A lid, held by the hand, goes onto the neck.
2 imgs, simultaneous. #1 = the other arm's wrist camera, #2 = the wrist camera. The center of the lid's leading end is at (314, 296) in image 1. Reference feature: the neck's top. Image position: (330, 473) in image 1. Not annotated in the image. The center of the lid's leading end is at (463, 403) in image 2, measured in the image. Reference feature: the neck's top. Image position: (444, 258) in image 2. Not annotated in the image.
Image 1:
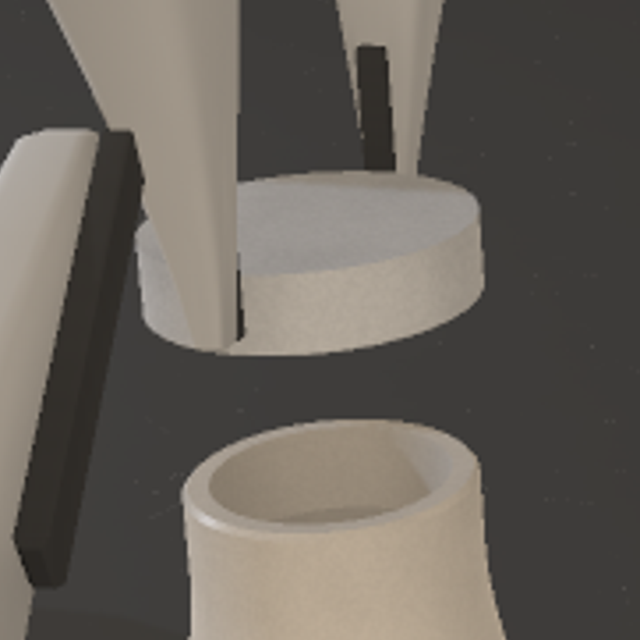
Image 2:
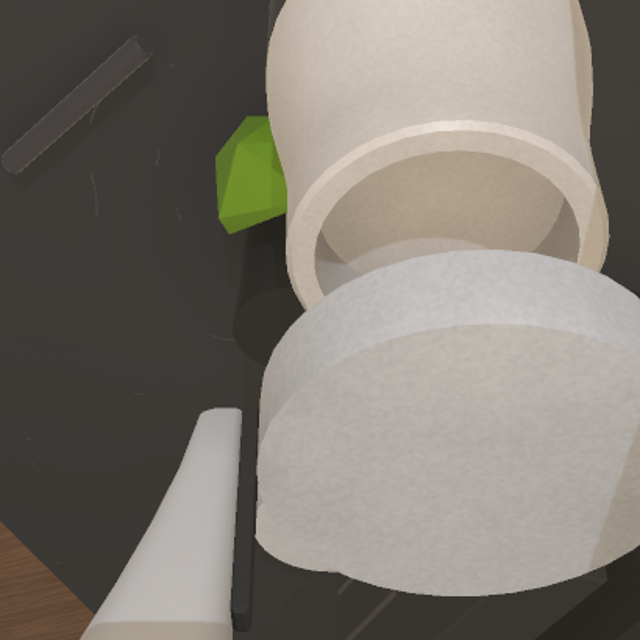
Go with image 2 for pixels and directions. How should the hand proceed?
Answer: It's lined up and straight, so push it straight on.
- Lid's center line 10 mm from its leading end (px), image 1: (308, 227)
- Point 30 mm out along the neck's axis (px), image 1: (313, 270)
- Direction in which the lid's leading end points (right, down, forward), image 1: [0.07, 0.97, 0.23]
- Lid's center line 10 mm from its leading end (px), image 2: (470, 470)
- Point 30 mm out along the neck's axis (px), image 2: (464, 430)
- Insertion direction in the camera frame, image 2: [0.06, -0.73, 0.68]
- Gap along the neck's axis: 26.1 mm
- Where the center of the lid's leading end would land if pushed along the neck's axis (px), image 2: (446, 256)
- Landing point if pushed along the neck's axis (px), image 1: (329, 472)
